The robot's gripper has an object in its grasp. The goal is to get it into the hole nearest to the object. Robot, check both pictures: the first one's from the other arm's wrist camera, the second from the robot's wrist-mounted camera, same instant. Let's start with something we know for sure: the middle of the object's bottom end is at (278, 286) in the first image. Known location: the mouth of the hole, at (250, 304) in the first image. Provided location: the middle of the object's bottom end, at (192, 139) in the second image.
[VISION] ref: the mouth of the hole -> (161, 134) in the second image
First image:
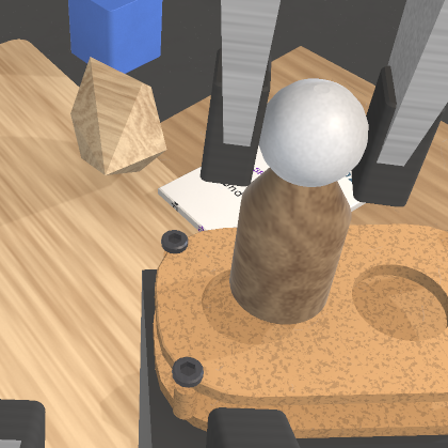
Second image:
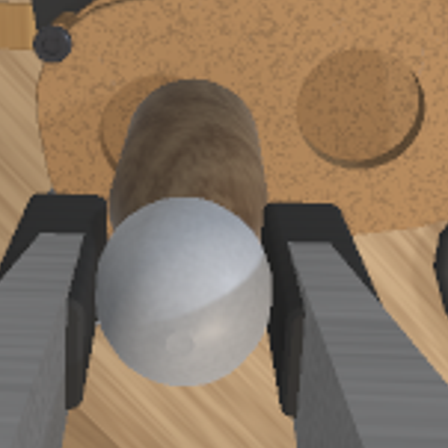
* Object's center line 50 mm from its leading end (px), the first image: (319, 100)
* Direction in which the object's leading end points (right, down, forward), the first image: [0.00, 0.71, 0.70]
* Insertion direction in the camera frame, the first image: [0.00, 0.71, 0.70]
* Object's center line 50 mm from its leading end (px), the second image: (180, 328)
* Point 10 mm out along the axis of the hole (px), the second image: (157, 157)
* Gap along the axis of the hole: 5.5 mm
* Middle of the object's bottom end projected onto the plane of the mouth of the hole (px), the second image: (193, 127)
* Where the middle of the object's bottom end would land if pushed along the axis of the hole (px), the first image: (274, 301)

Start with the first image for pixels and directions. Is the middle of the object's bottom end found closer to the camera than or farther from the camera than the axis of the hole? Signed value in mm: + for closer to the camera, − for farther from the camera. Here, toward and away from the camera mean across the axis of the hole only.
-2.2

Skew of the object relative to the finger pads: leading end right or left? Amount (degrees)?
Right, 2°

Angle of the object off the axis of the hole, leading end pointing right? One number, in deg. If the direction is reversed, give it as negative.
0

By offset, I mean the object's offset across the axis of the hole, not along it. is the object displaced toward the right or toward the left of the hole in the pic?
toward the right

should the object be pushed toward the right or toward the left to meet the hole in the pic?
toward the left
